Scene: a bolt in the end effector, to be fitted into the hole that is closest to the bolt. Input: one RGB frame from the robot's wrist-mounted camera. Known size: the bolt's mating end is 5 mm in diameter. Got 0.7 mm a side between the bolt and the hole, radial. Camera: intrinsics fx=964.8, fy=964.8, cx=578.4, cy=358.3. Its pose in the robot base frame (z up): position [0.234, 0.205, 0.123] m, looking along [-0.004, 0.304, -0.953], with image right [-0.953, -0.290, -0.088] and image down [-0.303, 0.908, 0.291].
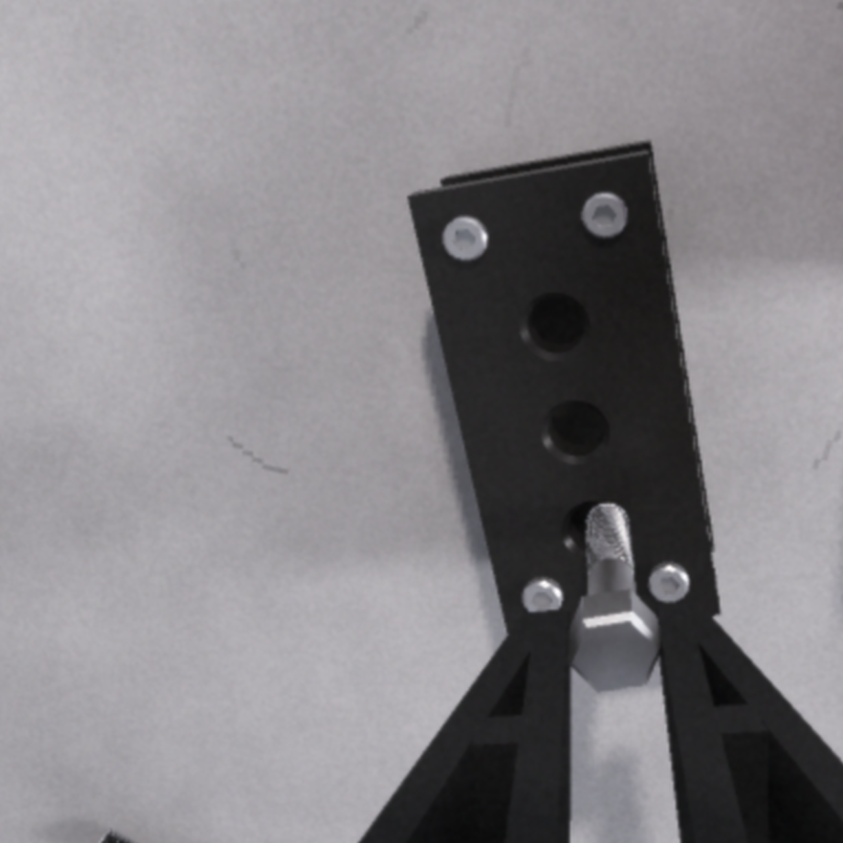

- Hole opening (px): [594, 531]
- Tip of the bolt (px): [607, 521]
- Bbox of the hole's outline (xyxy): [567, 506, 622, 556]
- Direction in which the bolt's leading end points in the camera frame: [0.00, -0.29, 0.96]
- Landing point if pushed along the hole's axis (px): [607, 520]
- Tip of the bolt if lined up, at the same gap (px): [594, 532]
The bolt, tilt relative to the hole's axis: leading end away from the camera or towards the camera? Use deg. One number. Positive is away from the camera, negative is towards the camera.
1
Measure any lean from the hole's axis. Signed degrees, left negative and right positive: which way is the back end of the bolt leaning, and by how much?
+5°
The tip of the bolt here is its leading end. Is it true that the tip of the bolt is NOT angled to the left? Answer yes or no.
no
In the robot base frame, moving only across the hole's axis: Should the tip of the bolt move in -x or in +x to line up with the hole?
+x
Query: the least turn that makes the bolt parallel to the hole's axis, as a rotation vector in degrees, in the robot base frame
[-2, 5, 0]
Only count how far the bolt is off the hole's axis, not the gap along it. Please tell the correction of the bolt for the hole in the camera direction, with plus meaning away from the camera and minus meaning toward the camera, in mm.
+1.7 mm
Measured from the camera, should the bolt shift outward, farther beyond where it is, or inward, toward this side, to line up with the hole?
Outward
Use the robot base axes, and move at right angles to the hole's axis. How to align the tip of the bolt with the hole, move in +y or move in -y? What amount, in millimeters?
+y, 1.9 mm
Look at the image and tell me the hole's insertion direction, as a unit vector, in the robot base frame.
[0.00, 0.00, -1.00]
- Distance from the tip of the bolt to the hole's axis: 2.2 mm
